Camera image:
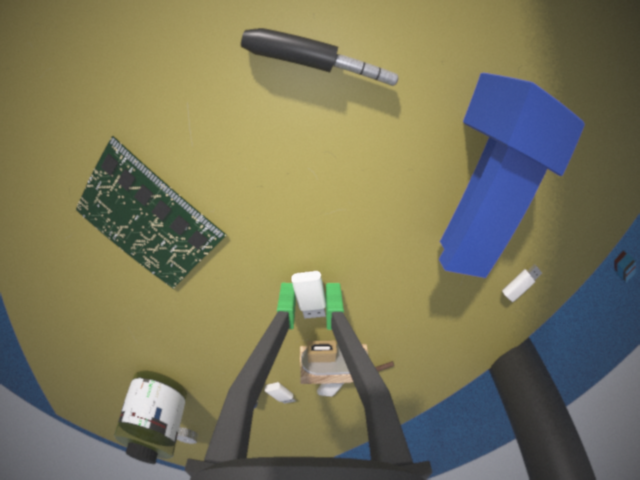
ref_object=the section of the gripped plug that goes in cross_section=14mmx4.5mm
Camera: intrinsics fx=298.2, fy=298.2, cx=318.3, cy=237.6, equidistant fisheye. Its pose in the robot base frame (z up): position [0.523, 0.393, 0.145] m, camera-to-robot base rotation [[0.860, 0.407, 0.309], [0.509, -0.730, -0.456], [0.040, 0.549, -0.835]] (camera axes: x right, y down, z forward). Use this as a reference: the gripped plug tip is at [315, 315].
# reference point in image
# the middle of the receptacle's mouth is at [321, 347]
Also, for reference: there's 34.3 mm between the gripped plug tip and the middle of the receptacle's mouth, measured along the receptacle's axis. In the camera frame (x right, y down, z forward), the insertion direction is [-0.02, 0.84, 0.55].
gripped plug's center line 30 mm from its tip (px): [307, 282]
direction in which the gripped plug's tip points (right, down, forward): [0.15, 0.83, 0.54]
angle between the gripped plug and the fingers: 83 deg
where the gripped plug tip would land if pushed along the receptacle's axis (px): [314, 345]
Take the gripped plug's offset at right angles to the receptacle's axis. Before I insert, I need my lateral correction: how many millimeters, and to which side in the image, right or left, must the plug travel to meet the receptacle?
5 mm, right
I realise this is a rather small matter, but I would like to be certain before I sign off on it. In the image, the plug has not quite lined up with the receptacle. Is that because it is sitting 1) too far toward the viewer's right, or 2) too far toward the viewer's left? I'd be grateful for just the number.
2
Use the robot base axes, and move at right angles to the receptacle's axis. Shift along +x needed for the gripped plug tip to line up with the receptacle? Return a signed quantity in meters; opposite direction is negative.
+0.005
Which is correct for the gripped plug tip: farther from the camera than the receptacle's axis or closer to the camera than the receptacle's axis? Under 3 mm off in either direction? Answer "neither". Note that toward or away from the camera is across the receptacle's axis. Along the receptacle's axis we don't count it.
neither
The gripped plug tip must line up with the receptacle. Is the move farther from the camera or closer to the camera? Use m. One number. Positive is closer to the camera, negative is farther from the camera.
+0.002
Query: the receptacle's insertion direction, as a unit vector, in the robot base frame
[0.49, -0.87, 0.00]
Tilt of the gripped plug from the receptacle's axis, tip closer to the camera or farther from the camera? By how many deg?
0 deg
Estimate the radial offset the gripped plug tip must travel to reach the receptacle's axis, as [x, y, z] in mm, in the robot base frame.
[4.7, 2.6, 2.1]
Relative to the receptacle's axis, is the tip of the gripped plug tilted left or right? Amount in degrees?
right, 10 deg
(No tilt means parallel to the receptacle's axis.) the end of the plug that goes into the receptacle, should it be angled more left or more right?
left
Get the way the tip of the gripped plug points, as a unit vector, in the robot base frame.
[0.63, -0.78, 0.00]
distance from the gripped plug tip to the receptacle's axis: 0.006 m
